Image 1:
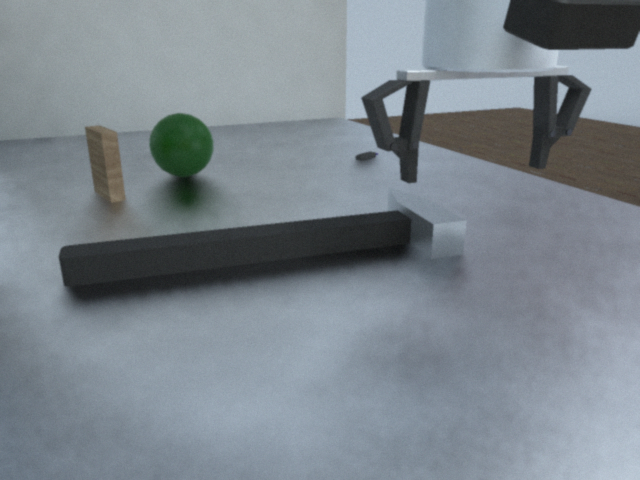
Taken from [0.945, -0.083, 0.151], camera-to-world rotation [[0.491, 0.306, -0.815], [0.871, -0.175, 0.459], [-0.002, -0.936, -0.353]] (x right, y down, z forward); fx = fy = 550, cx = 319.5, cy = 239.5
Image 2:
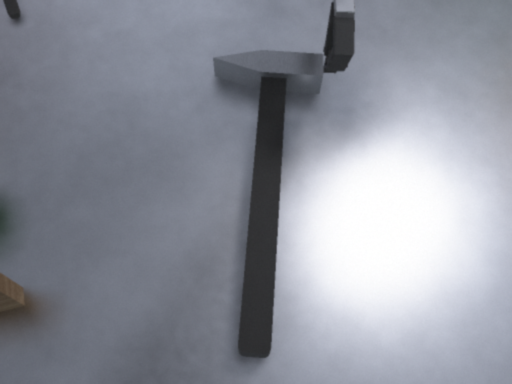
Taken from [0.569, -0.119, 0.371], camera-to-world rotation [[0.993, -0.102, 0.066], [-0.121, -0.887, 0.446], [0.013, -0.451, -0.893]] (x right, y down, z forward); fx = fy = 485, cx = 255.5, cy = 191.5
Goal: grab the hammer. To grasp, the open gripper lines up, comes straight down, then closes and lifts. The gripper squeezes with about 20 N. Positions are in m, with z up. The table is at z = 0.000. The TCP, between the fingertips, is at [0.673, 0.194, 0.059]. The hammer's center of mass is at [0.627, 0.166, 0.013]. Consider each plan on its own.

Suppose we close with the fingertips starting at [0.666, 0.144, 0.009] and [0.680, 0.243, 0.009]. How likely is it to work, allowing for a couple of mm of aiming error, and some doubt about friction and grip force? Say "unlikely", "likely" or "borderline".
borderline

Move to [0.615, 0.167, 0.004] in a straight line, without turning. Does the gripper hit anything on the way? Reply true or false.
true

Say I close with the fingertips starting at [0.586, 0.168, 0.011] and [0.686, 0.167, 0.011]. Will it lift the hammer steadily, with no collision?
Yes.

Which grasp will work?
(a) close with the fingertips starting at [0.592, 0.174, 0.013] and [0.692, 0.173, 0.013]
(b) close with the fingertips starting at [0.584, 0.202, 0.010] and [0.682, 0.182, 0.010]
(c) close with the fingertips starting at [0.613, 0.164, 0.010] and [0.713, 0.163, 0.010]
(a)

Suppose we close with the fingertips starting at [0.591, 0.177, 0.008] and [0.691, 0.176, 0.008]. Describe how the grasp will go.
It's held firmly, and lifts cleanly.

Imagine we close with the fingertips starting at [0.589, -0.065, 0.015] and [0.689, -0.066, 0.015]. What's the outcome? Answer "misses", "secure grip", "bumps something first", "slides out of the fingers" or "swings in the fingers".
bumps something first

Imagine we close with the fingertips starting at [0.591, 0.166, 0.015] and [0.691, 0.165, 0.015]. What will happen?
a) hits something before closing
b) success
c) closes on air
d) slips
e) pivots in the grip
b

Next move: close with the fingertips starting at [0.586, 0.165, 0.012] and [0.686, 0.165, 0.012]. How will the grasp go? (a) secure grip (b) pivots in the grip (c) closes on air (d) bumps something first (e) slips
a
